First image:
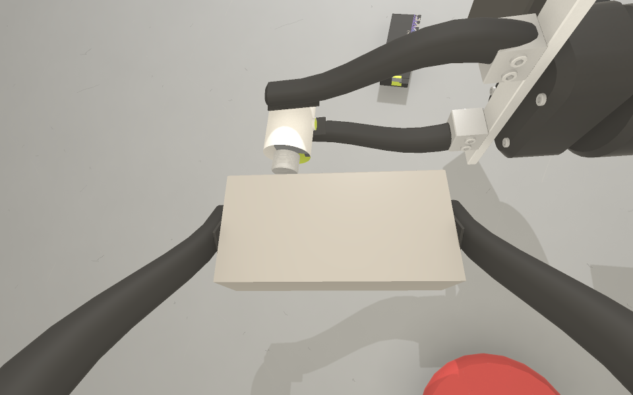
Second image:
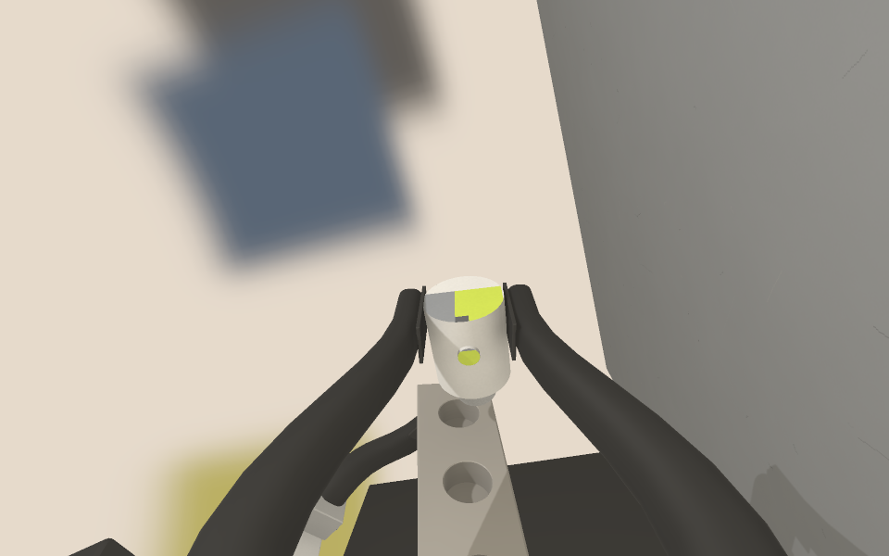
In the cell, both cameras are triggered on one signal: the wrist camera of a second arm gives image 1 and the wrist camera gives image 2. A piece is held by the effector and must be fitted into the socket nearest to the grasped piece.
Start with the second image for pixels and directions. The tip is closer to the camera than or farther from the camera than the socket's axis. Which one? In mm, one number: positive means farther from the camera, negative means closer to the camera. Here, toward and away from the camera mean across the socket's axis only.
-3
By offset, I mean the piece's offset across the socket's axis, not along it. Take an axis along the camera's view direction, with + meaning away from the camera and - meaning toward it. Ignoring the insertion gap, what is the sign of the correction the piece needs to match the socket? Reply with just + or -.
+
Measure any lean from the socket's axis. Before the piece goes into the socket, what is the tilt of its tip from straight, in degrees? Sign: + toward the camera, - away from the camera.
-7°
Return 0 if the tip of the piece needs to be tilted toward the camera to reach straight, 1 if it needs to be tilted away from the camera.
0
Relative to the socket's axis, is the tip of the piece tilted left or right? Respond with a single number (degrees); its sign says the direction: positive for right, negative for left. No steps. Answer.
7
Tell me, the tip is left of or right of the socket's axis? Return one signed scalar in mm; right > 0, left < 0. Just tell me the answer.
6
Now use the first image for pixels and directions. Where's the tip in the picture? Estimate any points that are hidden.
[284, 172]
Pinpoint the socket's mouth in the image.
[274, 188]
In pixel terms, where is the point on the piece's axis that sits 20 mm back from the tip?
[289, 136]
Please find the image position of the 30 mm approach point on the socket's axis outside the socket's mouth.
[277, 136]
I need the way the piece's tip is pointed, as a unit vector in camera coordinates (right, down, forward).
[-0.10, 0.96, -0.26]
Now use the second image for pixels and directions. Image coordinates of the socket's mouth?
[459, 412]
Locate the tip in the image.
[476, 391]
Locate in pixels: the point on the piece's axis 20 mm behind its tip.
[470, 347]
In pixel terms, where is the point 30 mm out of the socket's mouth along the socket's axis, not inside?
[458, 342]
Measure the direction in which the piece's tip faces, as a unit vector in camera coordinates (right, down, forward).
[0.15, 0.85, 0.51]
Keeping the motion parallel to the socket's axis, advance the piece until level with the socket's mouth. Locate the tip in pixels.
[476, 418]
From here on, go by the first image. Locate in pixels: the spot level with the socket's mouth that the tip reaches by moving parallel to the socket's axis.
[283, 193]
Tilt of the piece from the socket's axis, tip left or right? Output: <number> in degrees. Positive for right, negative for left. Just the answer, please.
-4
